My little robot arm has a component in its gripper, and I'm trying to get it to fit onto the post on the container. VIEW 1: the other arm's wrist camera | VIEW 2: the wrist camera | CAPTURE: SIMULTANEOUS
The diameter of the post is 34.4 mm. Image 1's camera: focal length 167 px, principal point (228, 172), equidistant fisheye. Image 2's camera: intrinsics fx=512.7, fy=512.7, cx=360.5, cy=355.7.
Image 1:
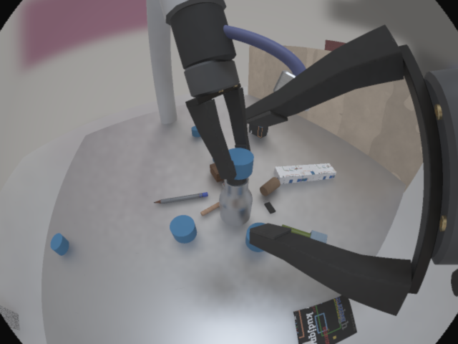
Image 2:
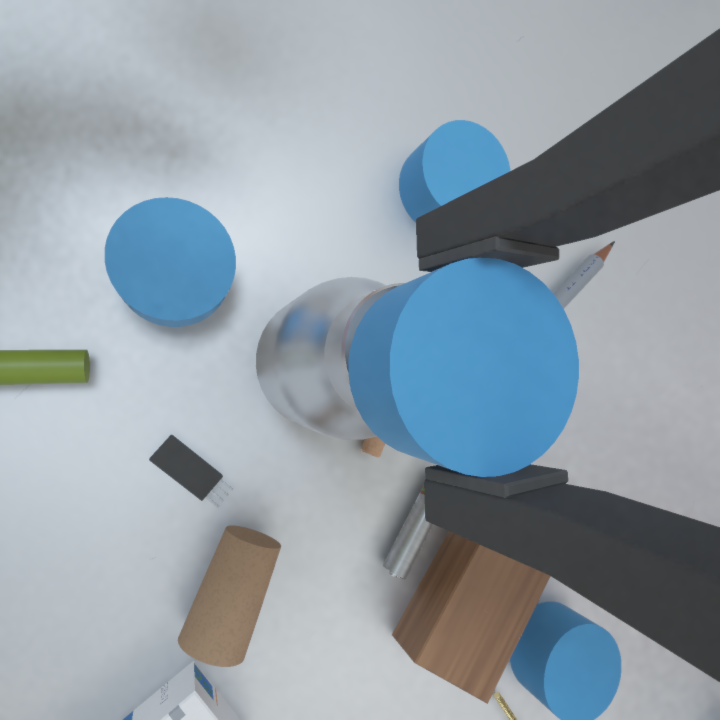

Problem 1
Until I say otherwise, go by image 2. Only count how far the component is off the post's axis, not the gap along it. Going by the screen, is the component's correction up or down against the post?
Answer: The correction is up on the screen.
